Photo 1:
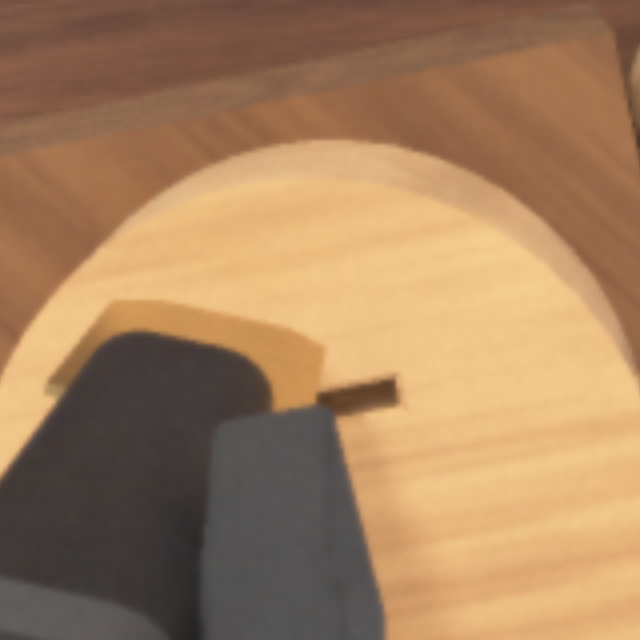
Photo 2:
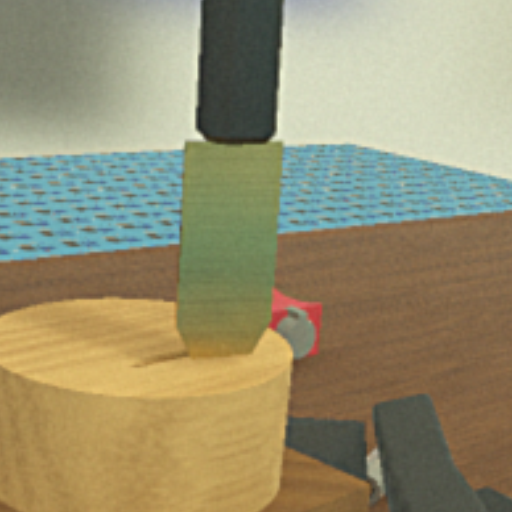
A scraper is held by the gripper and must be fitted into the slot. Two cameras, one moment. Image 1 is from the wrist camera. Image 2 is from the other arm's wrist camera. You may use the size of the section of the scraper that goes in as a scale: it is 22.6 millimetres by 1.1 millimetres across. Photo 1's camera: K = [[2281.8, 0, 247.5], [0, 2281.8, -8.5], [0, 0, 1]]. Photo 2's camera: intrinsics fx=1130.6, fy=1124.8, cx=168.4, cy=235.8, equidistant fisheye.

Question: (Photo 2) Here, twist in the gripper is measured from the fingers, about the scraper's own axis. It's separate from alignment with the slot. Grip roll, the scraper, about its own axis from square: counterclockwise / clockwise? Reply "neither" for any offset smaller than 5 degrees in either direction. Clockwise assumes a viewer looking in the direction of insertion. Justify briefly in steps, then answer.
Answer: Across its tip, its midline runs from [192, 358] to [250, 354]
Square in the fingers, that would run from [198, 363] to [243, 350]
So it's rolled about 24° clockwise
So: Clockwise
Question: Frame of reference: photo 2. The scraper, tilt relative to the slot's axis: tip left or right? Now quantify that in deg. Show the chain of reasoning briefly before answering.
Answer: Tip at [221, 356]
50 mm back along its center line: [234, 139]
If it were straight, that would be at [237, 138]
The difference has a component of 2.8 px left
At about 4.63 px/mm, that's 2.8 / 4.63 = 0.6 mm
Its back end leans asin(0.6 / 50) = 1° that way, so its tip points right
So: Right, 1 degree
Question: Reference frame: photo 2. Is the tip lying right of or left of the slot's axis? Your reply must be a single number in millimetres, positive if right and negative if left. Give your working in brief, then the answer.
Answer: Tip at [221, 356], slot at [173, 355]
Gap along the axis ≈ 2.6 mm
Pushed straight in, it lands at [220, 367]
Its miss has a component of 48.4 px right
Scale that way ≈ 4.35 px/mm
Offset = 48.4 / 4.35 = 11.1 mm
So: +11.1
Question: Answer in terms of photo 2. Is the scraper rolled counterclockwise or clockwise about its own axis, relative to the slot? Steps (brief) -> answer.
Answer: Across its tip, its midline runs from [192, 358] to [250, 354]
Matched to the slot, that would run from [198, 363] to [243, 350]
So it's rolled about 24° clockwise
So: Clockwise
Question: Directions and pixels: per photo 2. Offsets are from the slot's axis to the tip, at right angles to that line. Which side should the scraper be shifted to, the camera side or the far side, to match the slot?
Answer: The far side, 6.2 mm.
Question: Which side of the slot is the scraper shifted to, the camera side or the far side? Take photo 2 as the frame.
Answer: The camera side, 6.2 mm.
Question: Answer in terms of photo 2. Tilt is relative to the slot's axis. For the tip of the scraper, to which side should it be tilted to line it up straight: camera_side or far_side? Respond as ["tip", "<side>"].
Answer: ["tip", "camera_side"]
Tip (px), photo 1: [224, 316]
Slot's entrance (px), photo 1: [285, 414]
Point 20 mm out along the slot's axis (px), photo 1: [267, 463]
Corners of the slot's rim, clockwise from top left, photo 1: [170, 421], [394, 379], [400, 407], [176, 449]
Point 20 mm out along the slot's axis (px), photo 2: [178, 273]
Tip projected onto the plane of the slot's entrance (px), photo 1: [226, 311]
